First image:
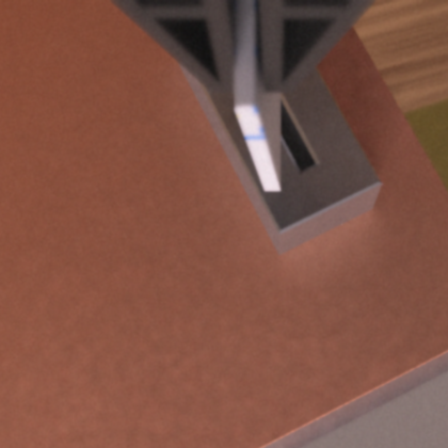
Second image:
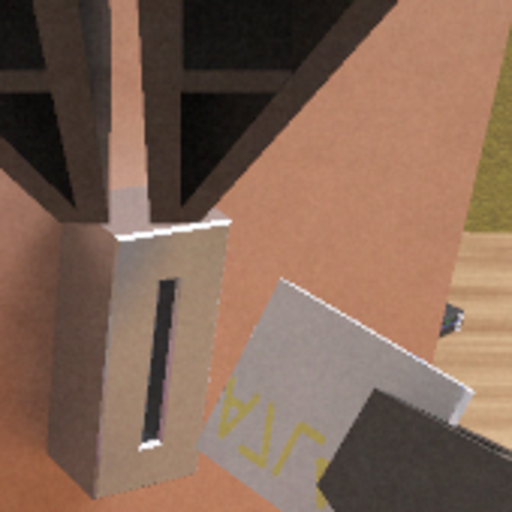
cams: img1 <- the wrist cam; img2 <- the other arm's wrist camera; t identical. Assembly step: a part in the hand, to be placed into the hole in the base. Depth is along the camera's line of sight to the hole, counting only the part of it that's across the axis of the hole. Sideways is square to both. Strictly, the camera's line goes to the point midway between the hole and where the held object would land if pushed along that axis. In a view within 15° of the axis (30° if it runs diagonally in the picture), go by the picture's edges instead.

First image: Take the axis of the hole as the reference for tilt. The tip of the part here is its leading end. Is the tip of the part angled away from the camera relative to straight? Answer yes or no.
yes
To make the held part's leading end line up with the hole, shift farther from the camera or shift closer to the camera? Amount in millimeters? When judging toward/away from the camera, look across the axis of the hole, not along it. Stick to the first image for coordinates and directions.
6.9 mm farther
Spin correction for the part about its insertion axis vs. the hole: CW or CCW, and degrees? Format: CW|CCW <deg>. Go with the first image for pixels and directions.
CCW 27
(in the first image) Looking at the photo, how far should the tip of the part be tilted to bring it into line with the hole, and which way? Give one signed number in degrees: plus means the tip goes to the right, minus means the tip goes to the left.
-5°
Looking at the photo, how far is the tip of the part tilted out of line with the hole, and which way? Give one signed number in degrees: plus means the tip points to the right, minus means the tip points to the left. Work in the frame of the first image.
5°
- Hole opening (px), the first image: [271, 98]
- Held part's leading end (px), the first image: [272, 105]
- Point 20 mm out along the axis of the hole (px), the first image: [270, 35]
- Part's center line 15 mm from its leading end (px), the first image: [262, 61]
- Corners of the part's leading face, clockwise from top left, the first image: [265, 22], [280, 22], [280, 191], [265, 191]
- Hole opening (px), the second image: [160, 365]
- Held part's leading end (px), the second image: [240, 365]
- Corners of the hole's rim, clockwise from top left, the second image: [161, 283], [178, 280], [159, 441], [143, 445]
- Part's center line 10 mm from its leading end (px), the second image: [292, 399]
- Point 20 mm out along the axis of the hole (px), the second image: [245, 437]
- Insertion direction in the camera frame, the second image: [-0.54, -0.54, 0.65]
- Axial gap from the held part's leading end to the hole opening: 13.4 mm
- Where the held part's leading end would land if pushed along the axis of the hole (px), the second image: [184, 320]
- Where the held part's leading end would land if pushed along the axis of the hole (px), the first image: [273, 141]
